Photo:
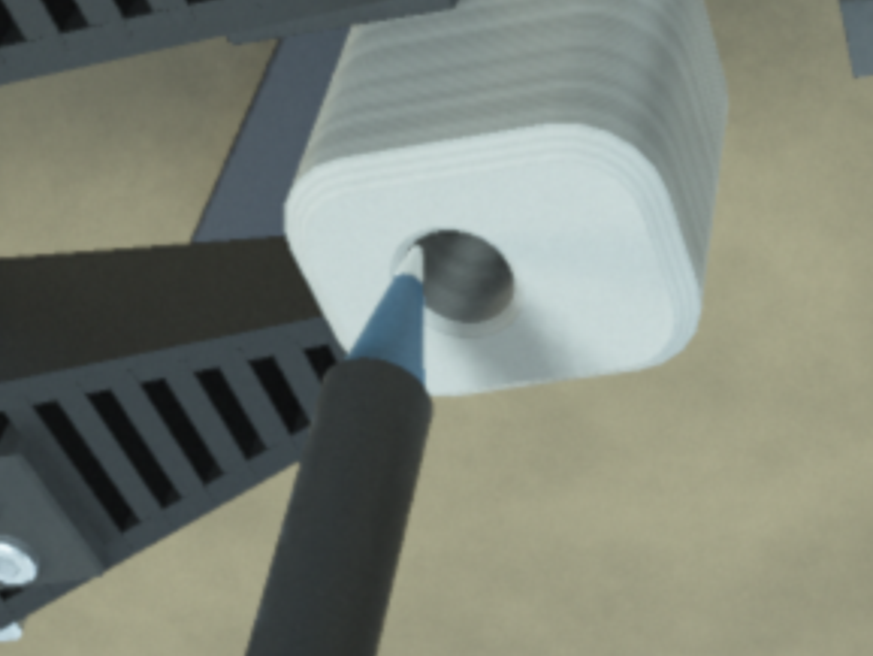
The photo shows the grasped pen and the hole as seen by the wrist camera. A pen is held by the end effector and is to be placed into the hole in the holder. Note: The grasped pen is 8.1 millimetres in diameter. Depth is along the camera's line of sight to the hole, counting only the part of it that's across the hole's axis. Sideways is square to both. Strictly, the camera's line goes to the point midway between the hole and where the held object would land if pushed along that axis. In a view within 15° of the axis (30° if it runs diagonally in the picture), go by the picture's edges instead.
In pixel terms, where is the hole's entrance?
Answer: (457, 284)
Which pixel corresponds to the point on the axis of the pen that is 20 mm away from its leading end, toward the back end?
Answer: (371, 426)
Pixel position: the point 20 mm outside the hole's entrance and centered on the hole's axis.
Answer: (414, 449)
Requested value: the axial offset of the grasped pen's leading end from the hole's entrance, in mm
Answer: 1
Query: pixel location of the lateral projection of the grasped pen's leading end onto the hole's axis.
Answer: (455, 290)
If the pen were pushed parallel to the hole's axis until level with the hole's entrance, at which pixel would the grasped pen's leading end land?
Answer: (418, 243)
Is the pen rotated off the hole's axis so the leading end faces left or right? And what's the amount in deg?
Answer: 1° left
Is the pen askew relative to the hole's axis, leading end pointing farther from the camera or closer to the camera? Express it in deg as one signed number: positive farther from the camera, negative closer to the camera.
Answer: -2
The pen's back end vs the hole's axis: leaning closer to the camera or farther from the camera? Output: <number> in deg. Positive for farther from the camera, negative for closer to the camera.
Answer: 2
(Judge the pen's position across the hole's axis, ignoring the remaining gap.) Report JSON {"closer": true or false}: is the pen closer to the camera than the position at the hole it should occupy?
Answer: {"closer": true}
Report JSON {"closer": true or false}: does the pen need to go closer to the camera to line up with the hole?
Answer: {"closer": false}
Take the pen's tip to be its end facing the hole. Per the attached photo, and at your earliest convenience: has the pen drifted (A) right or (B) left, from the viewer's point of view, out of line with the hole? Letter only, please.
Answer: B
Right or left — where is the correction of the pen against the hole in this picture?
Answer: Right
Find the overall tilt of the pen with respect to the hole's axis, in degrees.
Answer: 3
